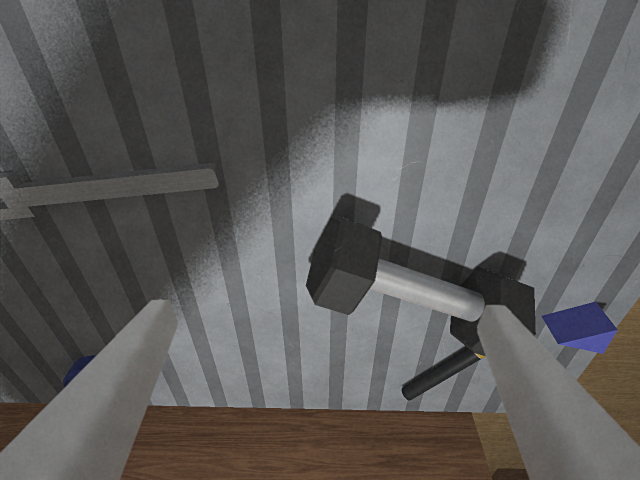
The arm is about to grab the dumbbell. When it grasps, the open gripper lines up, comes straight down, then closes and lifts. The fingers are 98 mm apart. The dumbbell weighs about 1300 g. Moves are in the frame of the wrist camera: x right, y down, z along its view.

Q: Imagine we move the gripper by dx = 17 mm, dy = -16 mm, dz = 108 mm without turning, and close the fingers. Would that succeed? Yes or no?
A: No

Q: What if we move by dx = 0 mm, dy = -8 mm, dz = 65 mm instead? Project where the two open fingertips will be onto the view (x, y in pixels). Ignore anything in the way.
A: (226, 270) and (422, 273)

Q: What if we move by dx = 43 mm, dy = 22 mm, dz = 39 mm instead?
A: (310, 345) and (541, 350)

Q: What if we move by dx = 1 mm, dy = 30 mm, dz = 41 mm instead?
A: (213, 361) and (439, 365)

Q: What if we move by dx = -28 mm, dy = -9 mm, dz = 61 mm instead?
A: (167, 269) and (367, 272)

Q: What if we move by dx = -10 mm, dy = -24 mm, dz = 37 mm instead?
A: (186, 238) and (418, 241)

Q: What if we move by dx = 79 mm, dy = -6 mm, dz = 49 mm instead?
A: (390, 276) and (607, 279)

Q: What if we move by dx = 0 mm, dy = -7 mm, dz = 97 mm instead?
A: (240, 268) and (407, 270)
